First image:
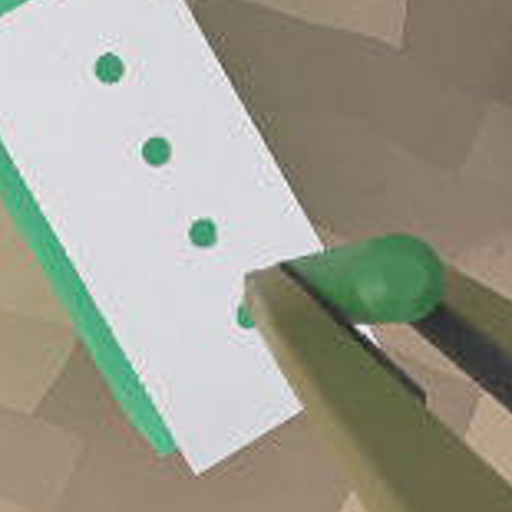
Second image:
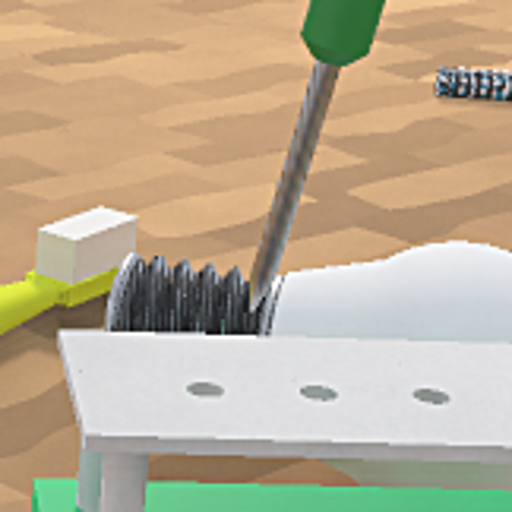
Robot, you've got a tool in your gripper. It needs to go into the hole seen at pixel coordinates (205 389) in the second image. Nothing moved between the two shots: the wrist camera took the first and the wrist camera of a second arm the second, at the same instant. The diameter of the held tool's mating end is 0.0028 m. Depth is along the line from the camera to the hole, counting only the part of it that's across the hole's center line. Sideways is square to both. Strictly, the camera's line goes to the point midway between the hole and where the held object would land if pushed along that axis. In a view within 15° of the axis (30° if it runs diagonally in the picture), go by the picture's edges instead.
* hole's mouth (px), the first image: x=251, y=314
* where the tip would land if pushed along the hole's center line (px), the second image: x=243, y=387
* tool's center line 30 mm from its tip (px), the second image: x=329, y=59
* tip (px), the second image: x=251, y=311

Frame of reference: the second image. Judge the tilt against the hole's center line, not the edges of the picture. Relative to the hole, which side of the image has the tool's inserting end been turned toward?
Left

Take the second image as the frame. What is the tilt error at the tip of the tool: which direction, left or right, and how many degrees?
Left, 10°
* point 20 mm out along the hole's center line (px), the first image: x=290, y=338
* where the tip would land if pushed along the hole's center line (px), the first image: x=229, y=290
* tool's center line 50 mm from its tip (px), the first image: x=322, y=289
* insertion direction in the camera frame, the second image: [-0.06, 0.94, 0.34]
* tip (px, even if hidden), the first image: x=246, y=299

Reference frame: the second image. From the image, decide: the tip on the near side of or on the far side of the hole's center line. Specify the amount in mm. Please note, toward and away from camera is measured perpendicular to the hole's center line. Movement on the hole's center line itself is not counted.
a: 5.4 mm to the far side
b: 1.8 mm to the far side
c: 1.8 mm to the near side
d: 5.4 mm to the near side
b

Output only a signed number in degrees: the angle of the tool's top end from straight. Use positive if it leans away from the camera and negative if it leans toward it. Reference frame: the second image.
2

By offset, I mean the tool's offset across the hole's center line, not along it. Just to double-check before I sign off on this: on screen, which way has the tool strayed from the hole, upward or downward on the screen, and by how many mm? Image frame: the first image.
Upward, 1.4 mm

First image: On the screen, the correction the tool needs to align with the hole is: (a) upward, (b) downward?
(b) downward
